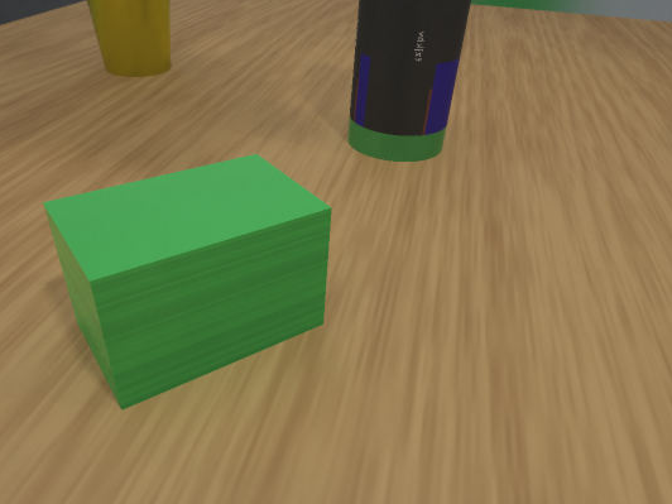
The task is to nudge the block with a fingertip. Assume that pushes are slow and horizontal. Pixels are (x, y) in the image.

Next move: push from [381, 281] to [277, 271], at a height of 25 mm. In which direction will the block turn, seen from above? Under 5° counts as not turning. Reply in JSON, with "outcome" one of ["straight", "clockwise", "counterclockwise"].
{"outcome": "counterclockwise"}
